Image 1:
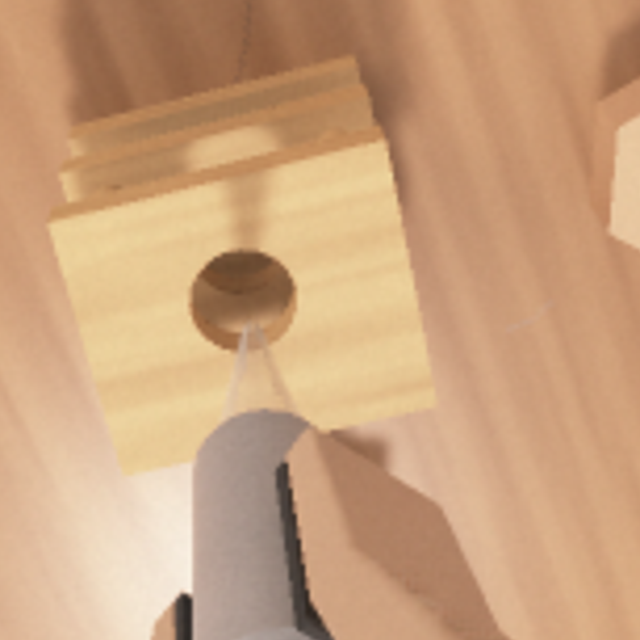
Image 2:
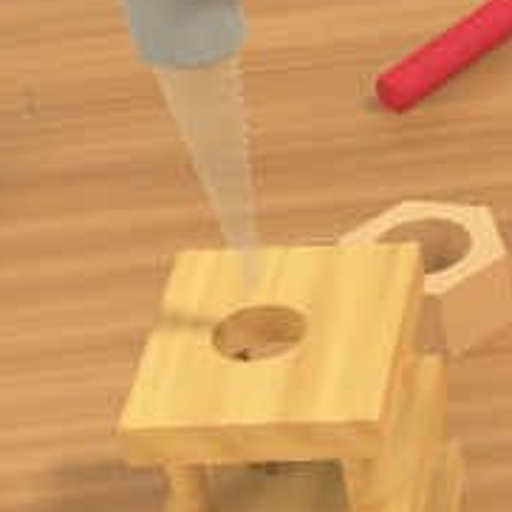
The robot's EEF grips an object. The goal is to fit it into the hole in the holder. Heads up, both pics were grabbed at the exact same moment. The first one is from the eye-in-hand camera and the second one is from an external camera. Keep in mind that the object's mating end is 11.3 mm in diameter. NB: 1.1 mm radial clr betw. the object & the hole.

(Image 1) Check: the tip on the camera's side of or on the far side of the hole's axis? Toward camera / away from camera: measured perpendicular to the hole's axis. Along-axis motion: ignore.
far side
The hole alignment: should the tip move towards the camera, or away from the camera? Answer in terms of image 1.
towards
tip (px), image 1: (252, 330)
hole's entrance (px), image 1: (243, 301)
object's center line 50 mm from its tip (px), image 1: (270, 533)
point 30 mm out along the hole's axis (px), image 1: (251, 401)
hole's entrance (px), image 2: (258, 332)
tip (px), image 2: (253, 282)
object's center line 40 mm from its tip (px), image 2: (187, 25)
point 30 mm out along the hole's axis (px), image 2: (211, 149)
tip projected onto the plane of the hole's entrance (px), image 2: (265, 329)
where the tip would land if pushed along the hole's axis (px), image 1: (250, 306)
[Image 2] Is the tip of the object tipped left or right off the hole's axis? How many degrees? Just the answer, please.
0.0°
